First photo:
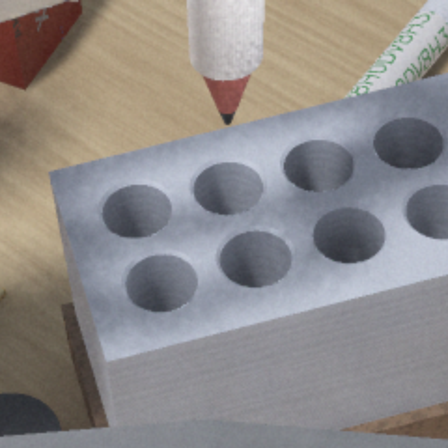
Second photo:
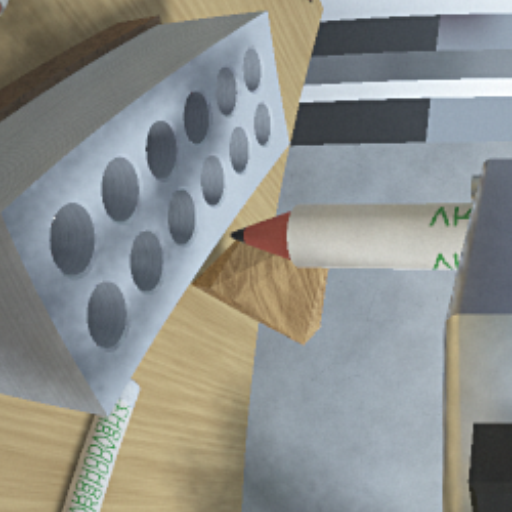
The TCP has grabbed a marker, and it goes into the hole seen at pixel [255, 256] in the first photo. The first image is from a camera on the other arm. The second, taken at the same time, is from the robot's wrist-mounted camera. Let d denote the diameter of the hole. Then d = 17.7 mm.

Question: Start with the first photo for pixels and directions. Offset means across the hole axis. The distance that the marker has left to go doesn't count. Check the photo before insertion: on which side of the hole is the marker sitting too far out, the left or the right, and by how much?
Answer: The left, 6 mm
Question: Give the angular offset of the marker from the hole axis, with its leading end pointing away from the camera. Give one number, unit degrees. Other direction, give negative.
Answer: 0.0
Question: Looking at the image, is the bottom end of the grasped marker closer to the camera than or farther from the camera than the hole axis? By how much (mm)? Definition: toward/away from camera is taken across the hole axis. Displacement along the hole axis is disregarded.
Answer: farther, 10 mm
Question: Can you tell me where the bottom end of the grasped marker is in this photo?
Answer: (227, 122)
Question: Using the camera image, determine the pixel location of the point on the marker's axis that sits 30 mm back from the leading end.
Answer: (225, 12)
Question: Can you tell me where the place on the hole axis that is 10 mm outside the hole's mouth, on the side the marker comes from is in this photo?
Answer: (255, 228)
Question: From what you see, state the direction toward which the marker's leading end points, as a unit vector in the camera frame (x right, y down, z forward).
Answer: [0.07, 0.45, 0.89]
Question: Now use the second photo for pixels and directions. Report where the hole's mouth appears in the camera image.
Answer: (149, 261)
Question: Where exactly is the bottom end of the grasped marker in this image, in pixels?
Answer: (231, 235)
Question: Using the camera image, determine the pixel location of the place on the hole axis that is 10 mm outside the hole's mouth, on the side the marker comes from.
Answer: (176, 262)
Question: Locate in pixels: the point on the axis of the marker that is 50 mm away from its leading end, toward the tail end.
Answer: (419, 236)
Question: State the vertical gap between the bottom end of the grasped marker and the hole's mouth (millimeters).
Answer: 34 mm
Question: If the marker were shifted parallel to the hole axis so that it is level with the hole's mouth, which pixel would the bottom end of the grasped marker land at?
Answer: (131, 234)
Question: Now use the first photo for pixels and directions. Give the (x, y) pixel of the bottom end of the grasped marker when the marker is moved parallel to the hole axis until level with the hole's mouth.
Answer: (229, 224)
